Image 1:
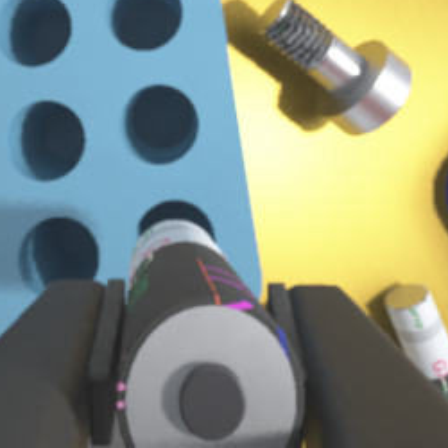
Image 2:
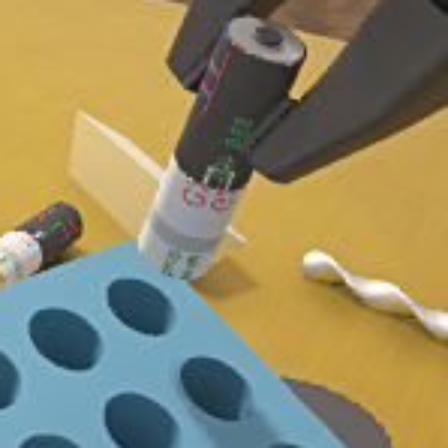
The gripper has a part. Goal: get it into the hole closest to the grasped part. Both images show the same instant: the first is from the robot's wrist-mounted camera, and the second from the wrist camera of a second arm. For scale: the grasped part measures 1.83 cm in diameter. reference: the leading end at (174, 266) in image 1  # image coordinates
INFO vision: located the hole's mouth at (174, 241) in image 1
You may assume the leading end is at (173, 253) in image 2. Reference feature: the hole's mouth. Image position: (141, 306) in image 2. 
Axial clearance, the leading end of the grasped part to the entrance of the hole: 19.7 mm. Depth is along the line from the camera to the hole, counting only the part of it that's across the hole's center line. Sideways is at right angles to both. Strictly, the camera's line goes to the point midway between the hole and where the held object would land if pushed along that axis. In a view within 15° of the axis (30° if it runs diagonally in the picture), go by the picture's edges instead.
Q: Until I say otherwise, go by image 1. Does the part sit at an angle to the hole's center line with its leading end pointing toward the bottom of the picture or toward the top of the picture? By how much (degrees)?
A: 6° down
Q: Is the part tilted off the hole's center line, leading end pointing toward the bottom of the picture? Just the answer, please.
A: yes
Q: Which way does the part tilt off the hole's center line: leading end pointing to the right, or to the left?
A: left
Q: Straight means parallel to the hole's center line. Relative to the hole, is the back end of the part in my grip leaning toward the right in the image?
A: Yes
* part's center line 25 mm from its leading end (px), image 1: (183, 296)
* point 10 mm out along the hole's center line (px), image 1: (174, 253)
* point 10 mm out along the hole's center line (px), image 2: (157, 279)
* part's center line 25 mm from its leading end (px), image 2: (206, 177)
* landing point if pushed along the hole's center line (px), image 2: (141, 306)
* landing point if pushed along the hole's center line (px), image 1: (174, 241)
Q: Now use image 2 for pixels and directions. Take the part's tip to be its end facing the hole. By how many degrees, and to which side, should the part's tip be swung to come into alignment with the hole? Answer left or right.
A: 6 degrees, left
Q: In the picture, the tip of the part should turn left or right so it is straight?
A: left
